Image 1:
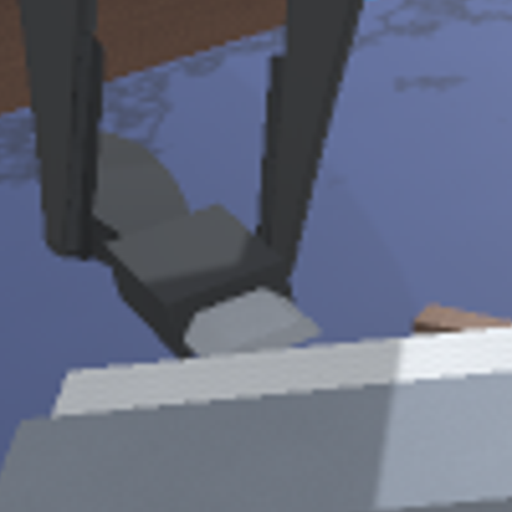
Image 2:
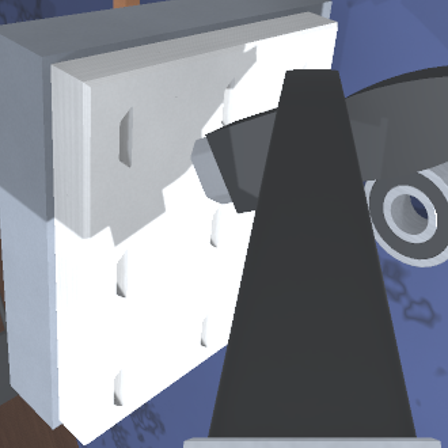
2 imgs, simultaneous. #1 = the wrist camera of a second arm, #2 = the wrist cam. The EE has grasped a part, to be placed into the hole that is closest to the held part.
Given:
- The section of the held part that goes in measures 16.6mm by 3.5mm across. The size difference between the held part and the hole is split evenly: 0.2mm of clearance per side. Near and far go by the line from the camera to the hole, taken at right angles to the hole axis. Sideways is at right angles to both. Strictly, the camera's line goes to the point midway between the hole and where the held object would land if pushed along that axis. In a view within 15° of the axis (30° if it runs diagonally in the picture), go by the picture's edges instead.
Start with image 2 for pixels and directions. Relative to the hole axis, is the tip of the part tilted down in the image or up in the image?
Down
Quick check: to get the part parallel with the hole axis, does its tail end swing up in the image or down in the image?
Down
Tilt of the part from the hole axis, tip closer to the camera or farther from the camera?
Farther
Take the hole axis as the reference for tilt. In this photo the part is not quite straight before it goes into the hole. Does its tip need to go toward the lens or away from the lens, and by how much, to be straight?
Toward the lens, 24°
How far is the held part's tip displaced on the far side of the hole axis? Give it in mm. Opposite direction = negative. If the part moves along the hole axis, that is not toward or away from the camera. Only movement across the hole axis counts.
3.6
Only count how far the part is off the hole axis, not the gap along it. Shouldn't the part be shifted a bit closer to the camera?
Yes
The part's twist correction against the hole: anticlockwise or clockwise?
The twist correction is clockwise.
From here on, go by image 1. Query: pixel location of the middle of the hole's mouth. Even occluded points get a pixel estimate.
[230, 422]
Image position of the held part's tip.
[268, 343]
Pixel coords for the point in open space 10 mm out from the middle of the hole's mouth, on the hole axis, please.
[241, 377]
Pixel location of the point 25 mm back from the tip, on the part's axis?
[195, 274]
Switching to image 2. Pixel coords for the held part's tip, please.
[203, 175]
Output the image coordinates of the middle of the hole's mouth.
[125, 139]
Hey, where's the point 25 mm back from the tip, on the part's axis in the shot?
[277, 156]
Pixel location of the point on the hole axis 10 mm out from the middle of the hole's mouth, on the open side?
[152, 155]
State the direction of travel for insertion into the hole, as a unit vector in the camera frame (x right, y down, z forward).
[-0.78, -0.36, 0.51]
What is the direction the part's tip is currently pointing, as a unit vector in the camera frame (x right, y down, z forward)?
[-0.73, 0.21, 0.65]
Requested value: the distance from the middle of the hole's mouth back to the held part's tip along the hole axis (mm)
23.4
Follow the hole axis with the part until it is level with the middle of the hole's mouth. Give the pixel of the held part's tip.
[139, 137]
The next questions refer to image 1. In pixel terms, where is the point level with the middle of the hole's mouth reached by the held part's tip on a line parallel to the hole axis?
[243, 446]
